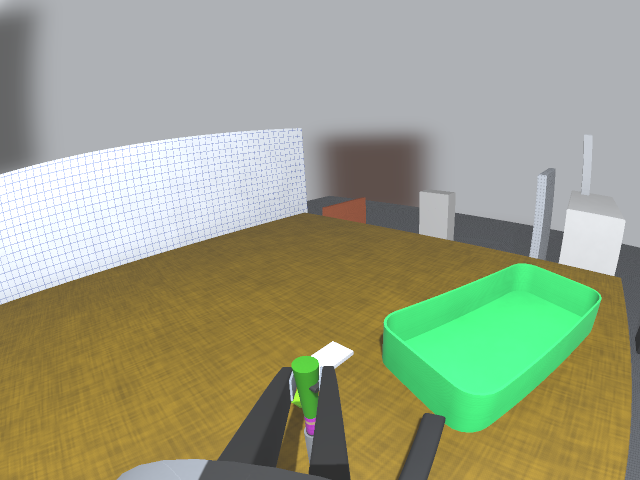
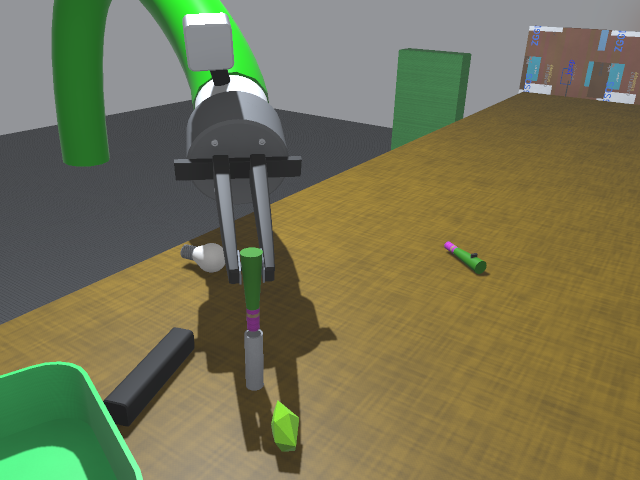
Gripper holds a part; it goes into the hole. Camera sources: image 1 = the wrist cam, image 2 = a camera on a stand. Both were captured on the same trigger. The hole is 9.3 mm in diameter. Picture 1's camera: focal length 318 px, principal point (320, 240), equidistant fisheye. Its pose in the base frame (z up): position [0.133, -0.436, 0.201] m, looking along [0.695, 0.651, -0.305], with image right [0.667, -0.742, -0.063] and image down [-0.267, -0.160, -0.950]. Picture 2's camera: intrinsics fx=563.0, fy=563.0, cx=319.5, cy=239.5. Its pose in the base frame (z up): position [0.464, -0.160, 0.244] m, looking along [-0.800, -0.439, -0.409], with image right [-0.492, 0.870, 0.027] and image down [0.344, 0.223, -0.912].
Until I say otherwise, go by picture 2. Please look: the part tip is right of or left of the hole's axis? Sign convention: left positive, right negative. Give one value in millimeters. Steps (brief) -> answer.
Bottom at (253, 328), hole at (253, 333)
Gap along the axis ≈ 2.8 mm
Pushed straight in, it lands at (253, 331)
Its miss has a component of 0.1 px left
Scale that way ≈ 1.57 px/mm
Offset = 0.1 / 1.57 = 0.1 mm
So: 0.1
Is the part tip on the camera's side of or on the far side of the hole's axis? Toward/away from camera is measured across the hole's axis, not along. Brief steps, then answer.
Picture 2: bottom at (253, 328), hole at (253, 333)
Picture 1: bottom at (313, 430), hole at (313, 430)
Let g be the gap along the axis, d the offset away from picture 2's camera, and s the offset to the right in picture 2
s ≈ 0.0 mm
In picture 2 it looks 3.3 mm out along the axis: 0.83 g + 0.55 d = 3.3
In picture 1 it looks 0.4 mm out along the axis: 0.62 g - 0.77 d + 0.16 s = 0.4
Solving: g = 2.8 mm, d = 1.7 mm
So: far side
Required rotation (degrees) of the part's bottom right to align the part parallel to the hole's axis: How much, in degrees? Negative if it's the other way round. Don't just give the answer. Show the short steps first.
Bottom at (253, 328)
50 mm back along its center line: (251, 258)
If it were straight, that would be at (251, 258)
The difference has a component of 0.1 px left
At about 1.66 px/mm, that's 0.1 / 1.66 = 0.1 mm
Its top leans asin(0.1 / 50) = 0° that way
So: 0
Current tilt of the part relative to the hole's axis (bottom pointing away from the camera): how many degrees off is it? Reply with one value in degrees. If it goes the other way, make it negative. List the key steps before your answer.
Bottom at (253, 328)
50 mm back along its center line: (251, 258)
If it were straight, that would be at (251, 258)
The difference has a component of 0.0 px towards the camera
At about 0.72 px/mm, that's 0.0 / 0.72 = 0.0 mm
Its top leans asin(0.0 / 50) = 0° that way
So: 0
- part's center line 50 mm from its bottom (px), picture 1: (305, 370)
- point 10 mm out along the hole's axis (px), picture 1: (312, 420)
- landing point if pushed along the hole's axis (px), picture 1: (313, 432)
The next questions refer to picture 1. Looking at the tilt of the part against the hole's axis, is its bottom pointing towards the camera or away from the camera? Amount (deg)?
0 deg
